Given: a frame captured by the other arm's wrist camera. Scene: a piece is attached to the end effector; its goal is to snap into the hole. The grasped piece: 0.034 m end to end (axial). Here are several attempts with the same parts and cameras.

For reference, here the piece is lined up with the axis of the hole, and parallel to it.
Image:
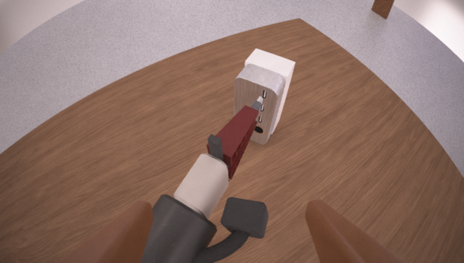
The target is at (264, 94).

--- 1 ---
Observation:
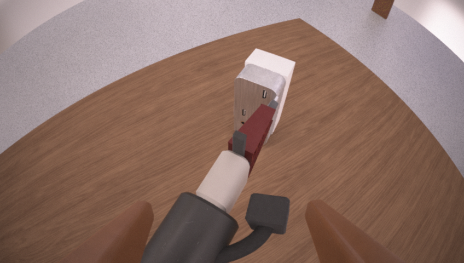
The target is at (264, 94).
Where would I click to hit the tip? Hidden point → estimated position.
(275, 99)
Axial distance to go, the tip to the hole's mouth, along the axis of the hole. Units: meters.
0.000 m

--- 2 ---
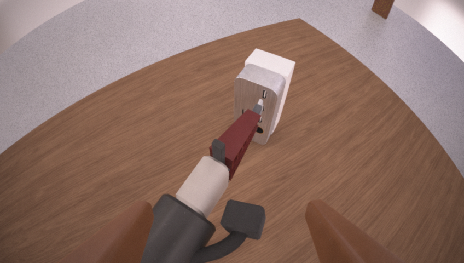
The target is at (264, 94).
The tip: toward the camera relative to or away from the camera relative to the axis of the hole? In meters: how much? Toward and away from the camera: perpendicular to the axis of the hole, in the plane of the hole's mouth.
Away, 0.004 m
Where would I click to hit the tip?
(261, 102)
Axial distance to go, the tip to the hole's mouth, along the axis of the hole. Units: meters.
0.011 m

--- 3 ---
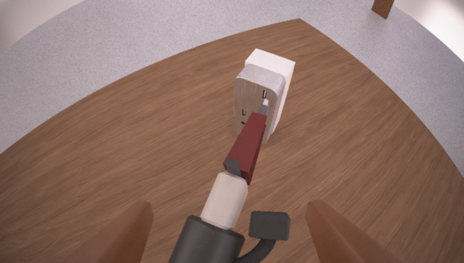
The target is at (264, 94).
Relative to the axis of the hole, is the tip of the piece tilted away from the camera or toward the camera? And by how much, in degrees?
Toward, 5.8°
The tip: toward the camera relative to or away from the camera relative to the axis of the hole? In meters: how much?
Toward, 0.002 m
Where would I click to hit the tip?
(266, 102)
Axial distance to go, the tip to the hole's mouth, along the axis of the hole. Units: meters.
0.011 m

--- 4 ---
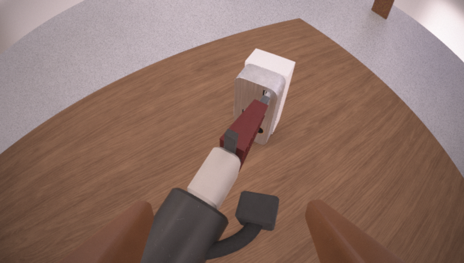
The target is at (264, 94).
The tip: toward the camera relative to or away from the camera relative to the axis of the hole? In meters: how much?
Toward, 0.001 m
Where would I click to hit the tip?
(268, 96)
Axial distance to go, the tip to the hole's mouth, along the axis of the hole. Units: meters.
0.001 m

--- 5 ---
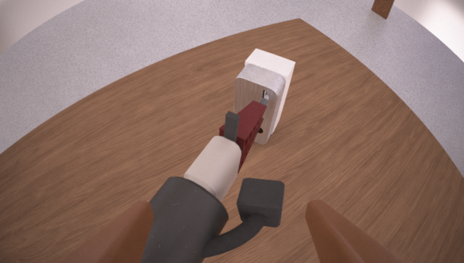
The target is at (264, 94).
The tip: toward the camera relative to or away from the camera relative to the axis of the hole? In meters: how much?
Away, 0.003 m
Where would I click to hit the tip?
(266, 99)
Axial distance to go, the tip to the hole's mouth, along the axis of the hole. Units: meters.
0.002 m

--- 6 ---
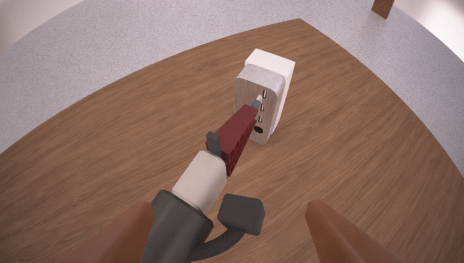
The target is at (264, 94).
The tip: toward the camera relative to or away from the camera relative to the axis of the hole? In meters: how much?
Away, 0.001 m
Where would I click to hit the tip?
(260, 98)
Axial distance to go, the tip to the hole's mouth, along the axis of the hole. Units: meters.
0.009 m
